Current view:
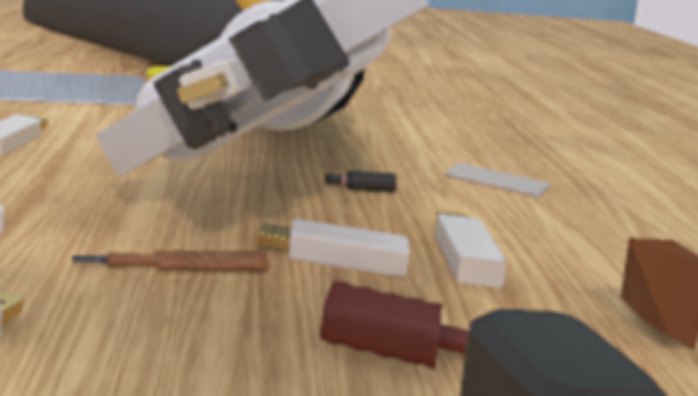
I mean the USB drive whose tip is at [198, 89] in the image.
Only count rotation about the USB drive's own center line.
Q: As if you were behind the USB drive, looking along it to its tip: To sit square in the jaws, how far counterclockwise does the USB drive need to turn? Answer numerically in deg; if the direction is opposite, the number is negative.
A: -9

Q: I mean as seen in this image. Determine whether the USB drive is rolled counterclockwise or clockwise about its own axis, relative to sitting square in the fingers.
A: clockwise

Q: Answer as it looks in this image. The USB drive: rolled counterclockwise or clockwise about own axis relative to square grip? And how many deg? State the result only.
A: 9 degrees clockwise

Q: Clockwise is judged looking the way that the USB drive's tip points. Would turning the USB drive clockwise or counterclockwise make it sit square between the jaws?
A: clockwise
